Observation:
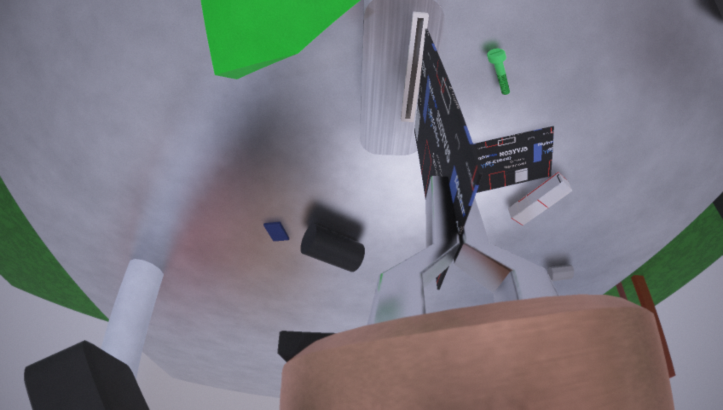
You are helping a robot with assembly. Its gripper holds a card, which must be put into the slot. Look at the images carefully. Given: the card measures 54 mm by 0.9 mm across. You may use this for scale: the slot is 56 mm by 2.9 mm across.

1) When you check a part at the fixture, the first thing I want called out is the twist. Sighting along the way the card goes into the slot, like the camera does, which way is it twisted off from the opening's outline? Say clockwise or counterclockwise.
counterclockwise
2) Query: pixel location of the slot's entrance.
[413, 71]
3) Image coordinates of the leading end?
[420, 83]
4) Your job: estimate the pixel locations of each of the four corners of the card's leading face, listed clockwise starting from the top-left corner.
[424, 31], [427, 31], [416, 128], [414, 128]
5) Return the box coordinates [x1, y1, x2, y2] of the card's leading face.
[414, 31, 427, 128]
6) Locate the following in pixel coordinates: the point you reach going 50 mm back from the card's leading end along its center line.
[438, 156]
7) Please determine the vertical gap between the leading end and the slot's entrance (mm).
12.8 mm
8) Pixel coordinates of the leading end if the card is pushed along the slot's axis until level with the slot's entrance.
[417, 71]
